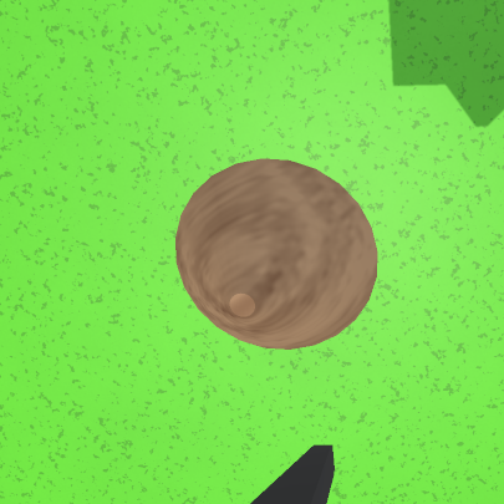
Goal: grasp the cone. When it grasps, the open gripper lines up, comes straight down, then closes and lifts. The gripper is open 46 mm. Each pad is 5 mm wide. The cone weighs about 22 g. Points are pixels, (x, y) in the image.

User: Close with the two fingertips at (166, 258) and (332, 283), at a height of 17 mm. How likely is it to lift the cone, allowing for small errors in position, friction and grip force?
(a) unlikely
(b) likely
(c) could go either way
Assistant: a
